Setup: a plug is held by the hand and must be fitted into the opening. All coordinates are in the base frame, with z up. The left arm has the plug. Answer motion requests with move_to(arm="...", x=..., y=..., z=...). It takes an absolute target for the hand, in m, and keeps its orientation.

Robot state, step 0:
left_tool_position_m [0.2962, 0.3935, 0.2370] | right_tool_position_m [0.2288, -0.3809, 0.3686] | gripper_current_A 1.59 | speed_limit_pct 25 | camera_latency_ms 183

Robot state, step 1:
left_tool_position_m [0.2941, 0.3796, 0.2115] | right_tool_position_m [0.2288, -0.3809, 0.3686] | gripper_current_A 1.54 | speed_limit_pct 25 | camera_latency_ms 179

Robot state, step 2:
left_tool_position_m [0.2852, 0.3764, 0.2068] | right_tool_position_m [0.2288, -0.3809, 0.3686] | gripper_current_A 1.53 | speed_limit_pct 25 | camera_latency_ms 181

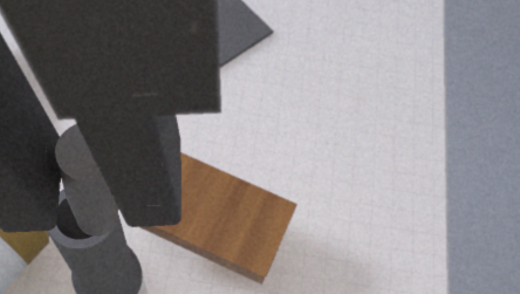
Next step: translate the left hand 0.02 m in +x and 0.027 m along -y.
move_to(arm="left", x=0.3052, y=0.3494, z=0.2068)
